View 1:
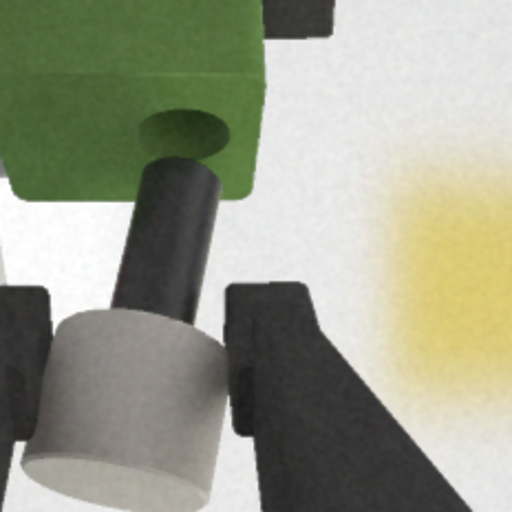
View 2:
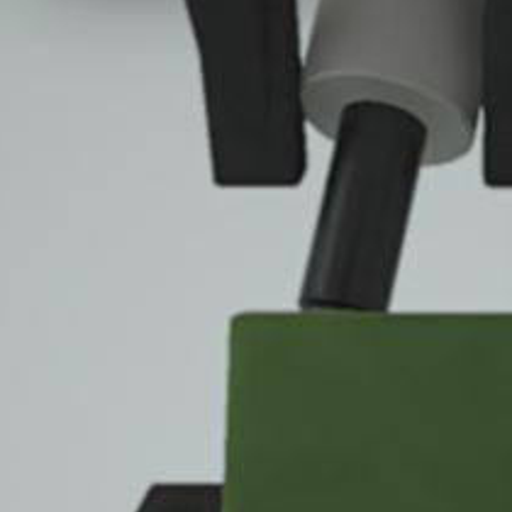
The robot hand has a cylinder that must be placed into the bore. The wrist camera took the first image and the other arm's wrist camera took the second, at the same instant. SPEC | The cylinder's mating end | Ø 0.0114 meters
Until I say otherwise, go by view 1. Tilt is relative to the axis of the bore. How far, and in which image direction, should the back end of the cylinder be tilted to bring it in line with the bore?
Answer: 11.5° to the right
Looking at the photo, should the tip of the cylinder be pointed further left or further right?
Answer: It should be pointed further left.
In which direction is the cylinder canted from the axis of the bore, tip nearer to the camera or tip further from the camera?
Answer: further
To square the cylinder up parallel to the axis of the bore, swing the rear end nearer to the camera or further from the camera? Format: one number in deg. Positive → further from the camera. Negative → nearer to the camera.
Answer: 1.8
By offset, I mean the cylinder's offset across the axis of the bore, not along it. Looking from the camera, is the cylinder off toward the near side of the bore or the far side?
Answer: Far side
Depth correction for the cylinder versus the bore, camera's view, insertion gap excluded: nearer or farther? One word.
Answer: nearer
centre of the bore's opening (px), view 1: [182, 136]
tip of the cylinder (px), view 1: [183, 176]
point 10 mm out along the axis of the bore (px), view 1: [183, 199]
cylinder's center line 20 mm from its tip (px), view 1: [154, 303]
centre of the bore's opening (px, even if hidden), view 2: [336, 349]
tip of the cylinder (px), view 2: [339, 321]
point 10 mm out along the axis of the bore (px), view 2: [338, 270]
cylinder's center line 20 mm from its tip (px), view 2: [374, 170]
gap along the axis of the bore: 4.5 mm
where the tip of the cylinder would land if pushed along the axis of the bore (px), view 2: [339, 357]
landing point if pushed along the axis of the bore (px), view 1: [182, 148]
